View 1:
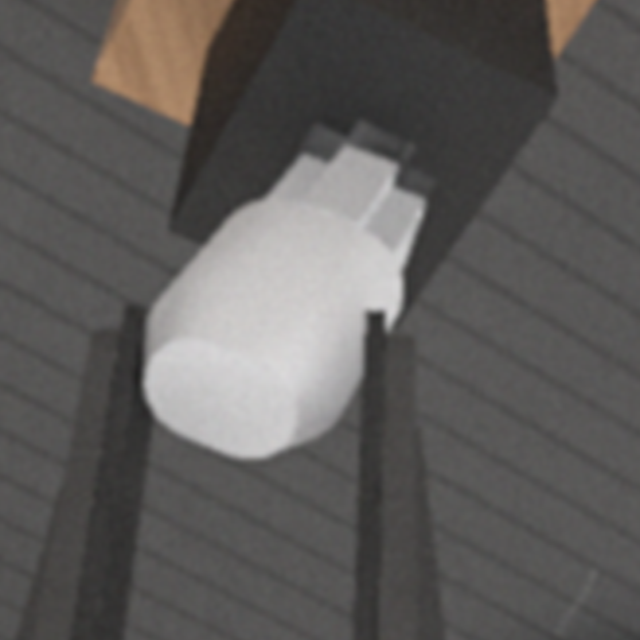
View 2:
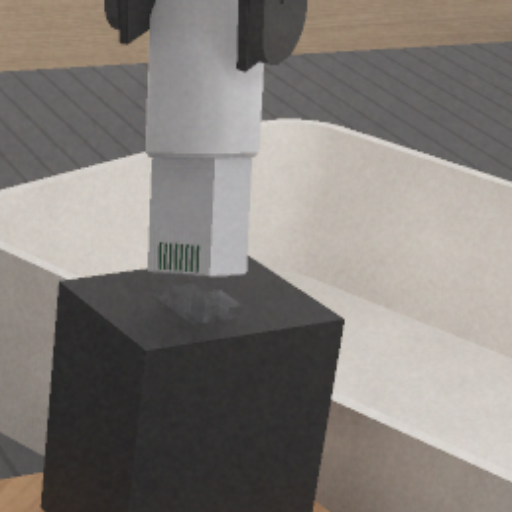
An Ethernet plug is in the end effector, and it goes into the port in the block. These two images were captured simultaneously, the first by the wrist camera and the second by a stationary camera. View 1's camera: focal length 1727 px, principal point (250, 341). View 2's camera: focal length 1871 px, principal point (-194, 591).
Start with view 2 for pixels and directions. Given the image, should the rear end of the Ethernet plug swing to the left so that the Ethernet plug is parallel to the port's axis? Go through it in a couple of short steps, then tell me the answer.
Leading end at (196, 273)
30 mm back along its center line: (206, 37)
If it were straight, that would be at (224, 45)
The difference has a component of 18.7 px to the left
At about 8.08 px/mm, that's 18.7 / 8.08 = 2.3 mm
Its rear end leans asin(2.3 / 30) = 4° that way, so its leading end points to the right
So: no

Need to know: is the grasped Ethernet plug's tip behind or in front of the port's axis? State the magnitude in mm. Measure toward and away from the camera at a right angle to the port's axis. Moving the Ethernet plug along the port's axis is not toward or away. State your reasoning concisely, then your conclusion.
View 2: leading end at (196, 273), port at (193, 303)
View 1: leading end at (354, 208), port at (357, 181)
Let g be the gap along the axis, d the offset away from view 2's camera, and s the offset to the right in view 2
s ≈ -0.1 mm
In view 2 it looks 3.9 mm out along the axis: 0.92 g + 0.38 d = 3.9
In view 1 it looks 2.4 mm out along the axis: 0.54 g - 0.71 d - 0.45 s = 2.4
Solving: g = 4.3 mm, d = -0.1 mm
So: 0.1 mm in front

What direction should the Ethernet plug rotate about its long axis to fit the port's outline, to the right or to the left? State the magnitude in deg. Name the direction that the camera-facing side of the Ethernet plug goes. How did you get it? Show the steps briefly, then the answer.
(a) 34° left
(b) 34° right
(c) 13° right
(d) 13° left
Across its leading end, its midline runs from (171, 275) to (220, 271)
Matched to the port, that would run from (167, 274) to (225, 272)
So it's rolled about 13° to the right
So: d

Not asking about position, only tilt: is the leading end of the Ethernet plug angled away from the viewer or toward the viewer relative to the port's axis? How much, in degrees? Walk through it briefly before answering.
If it were straight, the Ethernet plug would be seen about 68° from end-on
It's seen about 85° from end-on
Its rear end leans 85 - 68 = 17° away from the viewer, so its leading end points toward the viewer
So: 17° toward
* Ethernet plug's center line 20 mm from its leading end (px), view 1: (293, 295)
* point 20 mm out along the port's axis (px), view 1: (349, 313)
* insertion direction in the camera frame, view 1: [0.08, -0.62, 0.78]
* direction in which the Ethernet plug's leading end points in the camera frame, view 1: [0.30, -0.41, 0.86]
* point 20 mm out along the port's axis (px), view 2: (211, 157)
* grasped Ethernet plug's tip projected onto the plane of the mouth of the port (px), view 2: (192, 303)
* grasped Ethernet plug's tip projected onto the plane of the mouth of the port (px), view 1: (356, 182)
